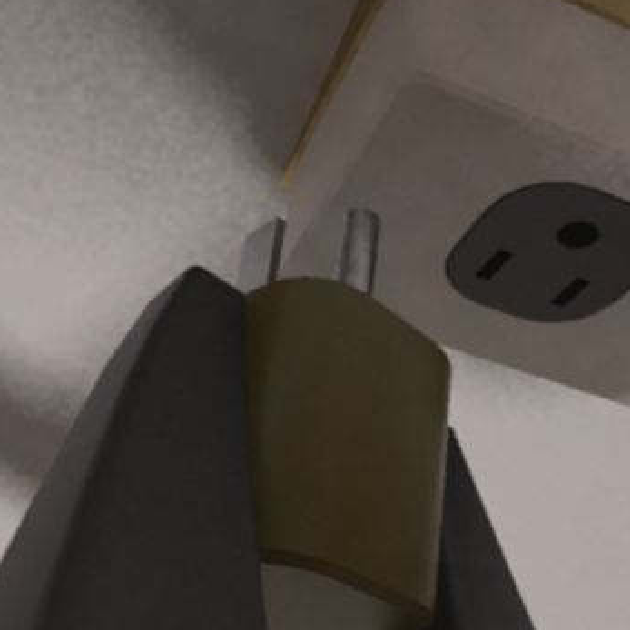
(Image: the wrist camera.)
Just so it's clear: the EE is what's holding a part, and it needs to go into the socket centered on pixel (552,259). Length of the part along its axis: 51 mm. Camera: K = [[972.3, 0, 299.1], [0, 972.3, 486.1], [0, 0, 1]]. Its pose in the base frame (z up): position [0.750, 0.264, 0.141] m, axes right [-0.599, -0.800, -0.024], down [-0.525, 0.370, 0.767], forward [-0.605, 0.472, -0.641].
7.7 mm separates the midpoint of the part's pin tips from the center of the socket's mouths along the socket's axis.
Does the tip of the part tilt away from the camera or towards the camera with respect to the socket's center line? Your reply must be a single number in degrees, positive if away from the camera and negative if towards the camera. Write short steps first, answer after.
Tip at [328, 236]
50 mm back along its center line: [275, 607]
If it were straight, that would be at [275, 607]
The difference has a component of 0.0 px towards the camera
At about 3.02 px/mm, that's 0.0 / 3.02 = 0.0 mm
Its rear end leans asin(0.0 / 50) = 0° that way
Final answer: 0
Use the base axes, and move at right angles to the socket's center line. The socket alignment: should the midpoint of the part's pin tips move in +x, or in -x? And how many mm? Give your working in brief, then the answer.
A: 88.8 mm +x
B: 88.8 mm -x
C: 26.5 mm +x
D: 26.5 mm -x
Move right ≈ 29.8 mm, along [-0.56, -0.82, 0.12]
Move away from the camera ≈ 12.0 mm, along [-0.82, 0.52, -0.26]
x: 29.8 × -0.56 + 12.0 × -0.82 = -26.5 mm
Final answer: D
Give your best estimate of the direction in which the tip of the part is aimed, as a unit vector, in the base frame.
[0.15, -0.24, -0.96]
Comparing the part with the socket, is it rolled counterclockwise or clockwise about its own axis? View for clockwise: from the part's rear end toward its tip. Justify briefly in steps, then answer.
Across its tip, its midline runs from [288, 206] to [366, 264]
Matched to the socket, that would run from [277, 218] to [379, 254]
So it's rolled about 23° clockwise
Final answer: Clockwise
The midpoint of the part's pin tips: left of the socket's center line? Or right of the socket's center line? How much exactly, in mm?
29.8 mm left
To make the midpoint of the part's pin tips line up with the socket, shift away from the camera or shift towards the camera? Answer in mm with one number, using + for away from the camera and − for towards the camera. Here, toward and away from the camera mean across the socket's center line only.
12.0
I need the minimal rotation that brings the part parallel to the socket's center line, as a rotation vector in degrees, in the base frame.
[0, 0, 0]
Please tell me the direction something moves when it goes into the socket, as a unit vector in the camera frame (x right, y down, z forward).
[0.13, -0.90, 0.41]
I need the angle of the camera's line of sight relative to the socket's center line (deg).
52
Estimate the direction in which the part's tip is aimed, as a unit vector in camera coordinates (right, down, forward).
[0.13, -0.90, 0.41]
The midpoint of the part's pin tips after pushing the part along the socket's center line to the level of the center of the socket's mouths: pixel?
[335, 189]
